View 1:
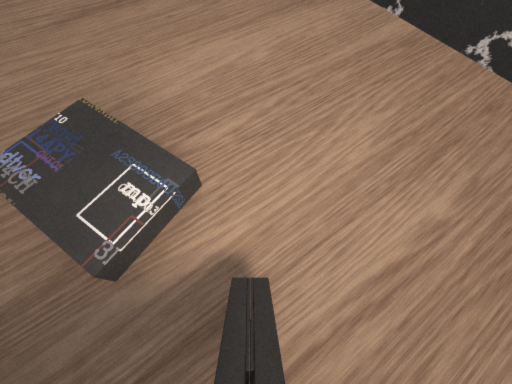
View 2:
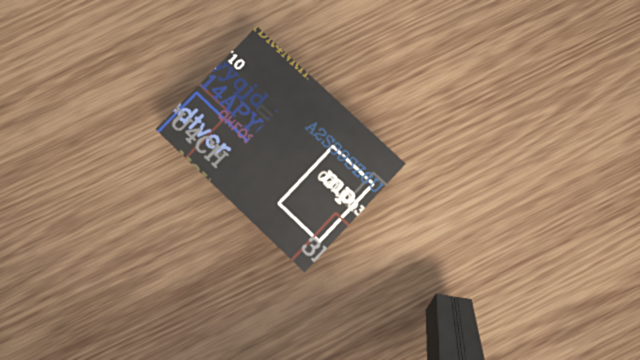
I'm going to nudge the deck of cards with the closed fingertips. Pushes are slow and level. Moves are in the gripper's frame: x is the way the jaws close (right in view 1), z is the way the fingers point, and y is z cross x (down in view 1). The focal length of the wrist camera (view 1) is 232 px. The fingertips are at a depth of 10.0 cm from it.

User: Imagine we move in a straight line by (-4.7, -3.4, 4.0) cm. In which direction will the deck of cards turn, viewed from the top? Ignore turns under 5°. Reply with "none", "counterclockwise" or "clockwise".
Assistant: counterclockwise

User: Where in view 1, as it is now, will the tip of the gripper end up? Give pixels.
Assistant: (161, 184)

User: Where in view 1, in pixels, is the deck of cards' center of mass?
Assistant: (97, 178)

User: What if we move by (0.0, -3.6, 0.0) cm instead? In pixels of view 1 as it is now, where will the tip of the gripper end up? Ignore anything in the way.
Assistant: (250, 218)
